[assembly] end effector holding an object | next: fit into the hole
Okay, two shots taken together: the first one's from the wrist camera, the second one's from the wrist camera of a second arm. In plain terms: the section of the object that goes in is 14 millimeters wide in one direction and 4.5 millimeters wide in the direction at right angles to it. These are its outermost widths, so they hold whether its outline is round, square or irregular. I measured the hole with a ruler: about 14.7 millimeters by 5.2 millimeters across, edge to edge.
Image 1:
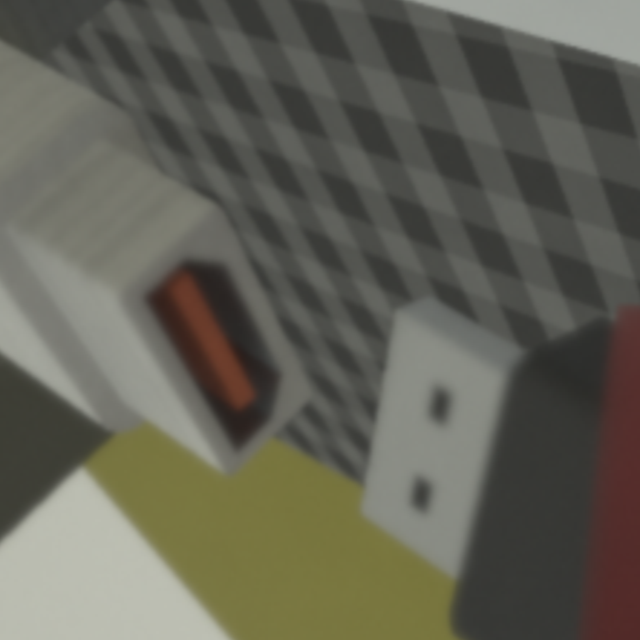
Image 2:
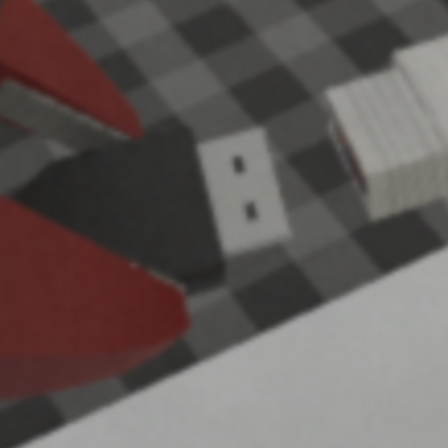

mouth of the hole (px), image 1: x=224, y=351
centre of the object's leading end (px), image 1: x=401, y=402
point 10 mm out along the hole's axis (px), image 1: x=344, y=429
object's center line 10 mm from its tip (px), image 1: x=533, y=487
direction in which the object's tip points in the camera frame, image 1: [-0.76, -0.52, 0.39]
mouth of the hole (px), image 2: x=348, y=154
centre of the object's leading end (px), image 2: x=277, y=184
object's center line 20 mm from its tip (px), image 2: x=123, y=227
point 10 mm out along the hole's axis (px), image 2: x=273, y=178
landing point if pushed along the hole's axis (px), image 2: x=343, y=163
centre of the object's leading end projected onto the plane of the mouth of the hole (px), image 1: x=297, y=338
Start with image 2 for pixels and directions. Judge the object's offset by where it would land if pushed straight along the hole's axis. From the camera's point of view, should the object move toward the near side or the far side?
Toward the near side.
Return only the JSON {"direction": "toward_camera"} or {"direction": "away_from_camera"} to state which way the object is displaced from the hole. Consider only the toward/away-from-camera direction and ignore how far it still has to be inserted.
{"direction": "away_from_camera"}
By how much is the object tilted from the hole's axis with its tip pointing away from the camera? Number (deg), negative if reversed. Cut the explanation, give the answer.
-3
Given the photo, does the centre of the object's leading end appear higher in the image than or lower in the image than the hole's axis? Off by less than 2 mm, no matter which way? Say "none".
none
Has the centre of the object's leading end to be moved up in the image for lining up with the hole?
yes
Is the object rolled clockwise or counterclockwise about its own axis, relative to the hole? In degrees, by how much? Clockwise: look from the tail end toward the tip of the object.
clockwise, 30°
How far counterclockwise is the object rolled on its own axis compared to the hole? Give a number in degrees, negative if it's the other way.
-30
